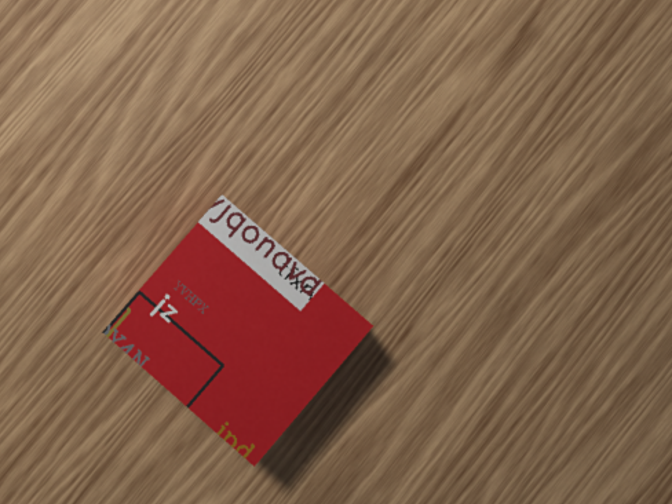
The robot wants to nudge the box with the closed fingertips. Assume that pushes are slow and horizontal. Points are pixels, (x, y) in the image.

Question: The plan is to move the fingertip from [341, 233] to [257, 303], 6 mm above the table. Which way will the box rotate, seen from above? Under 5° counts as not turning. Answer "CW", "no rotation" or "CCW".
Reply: no rotation
